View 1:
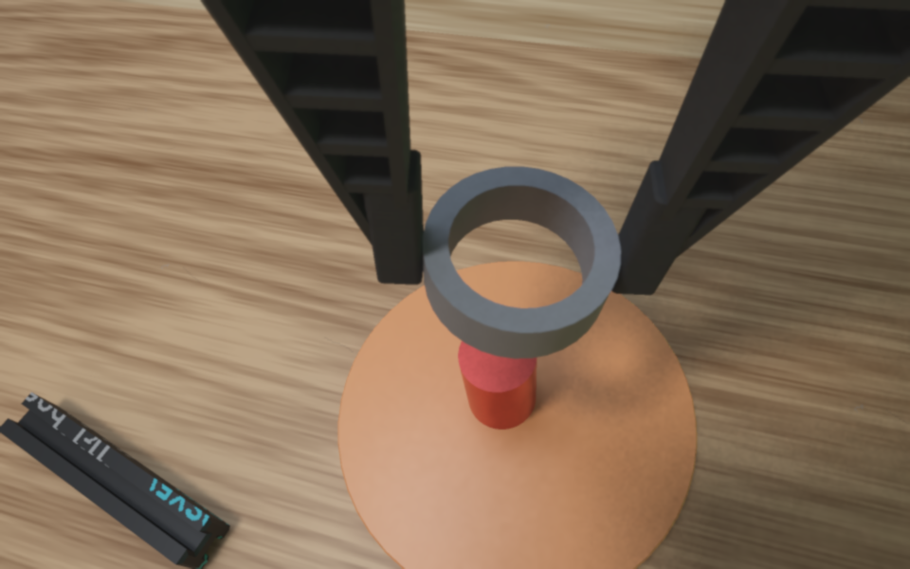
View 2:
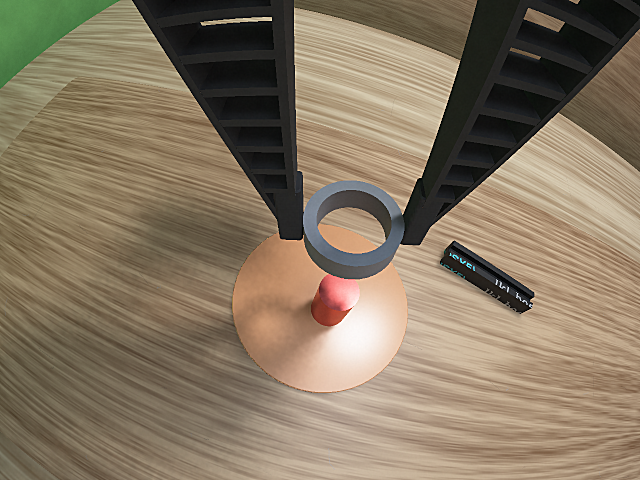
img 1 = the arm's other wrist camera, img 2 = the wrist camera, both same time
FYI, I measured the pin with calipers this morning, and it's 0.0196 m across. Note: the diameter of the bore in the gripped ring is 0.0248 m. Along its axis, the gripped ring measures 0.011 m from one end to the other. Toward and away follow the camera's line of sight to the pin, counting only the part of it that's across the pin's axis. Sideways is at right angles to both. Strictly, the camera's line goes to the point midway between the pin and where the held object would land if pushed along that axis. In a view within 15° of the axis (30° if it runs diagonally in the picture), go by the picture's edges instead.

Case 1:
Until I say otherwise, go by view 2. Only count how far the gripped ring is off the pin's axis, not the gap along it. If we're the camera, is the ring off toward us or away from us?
away from us
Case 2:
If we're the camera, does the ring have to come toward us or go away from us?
toward us
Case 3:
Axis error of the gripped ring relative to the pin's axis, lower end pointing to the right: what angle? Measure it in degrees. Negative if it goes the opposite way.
7
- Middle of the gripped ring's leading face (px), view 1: (514, 274)
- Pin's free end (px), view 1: (497, 354)
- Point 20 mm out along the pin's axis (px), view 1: (493, 318)
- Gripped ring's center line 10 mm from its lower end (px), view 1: (521, 244)
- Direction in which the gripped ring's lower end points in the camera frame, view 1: [-0.03, 0.50, 0.87]
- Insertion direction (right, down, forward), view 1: [0.10, 0.50, 0.86]
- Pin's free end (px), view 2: (339, 290)
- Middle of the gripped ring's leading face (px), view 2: (351, 236)
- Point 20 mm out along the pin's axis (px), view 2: (349, 274)
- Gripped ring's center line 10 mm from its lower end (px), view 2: (354, 220)
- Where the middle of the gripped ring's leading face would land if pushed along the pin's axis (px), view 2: (328, 282)
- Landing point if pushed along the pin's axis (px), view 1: (518, 368)
